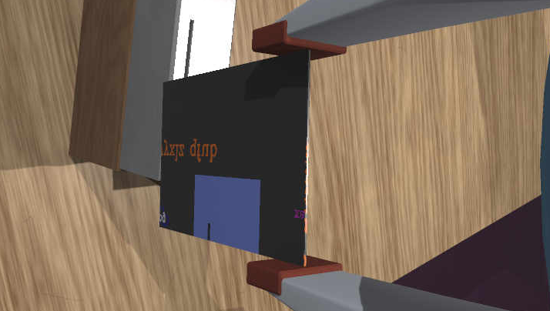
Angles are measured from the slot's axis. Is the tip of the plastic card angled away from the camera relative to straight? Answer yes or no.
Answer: yes
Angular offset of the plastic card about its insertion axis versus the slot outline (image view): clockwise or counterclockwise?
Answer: counterclockwise
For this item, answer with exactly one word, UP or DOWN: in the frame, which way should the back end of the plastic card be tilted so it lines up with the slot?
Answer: DOWN
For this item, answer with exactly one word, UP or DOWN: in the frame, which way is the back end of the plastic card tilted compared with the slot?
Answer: UP
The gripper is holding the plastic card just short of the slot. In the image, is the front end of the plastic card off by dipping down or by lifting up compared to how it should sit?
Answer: down
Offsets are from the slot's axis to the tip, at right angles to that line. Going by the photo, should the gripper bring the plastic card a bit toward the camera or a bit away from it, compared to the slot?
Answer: A bit away from the camera, 9.2 mm.
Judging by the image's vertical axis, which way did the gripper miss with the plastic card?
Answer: Down
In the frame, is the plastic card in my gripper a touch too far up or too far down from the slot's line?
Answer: down
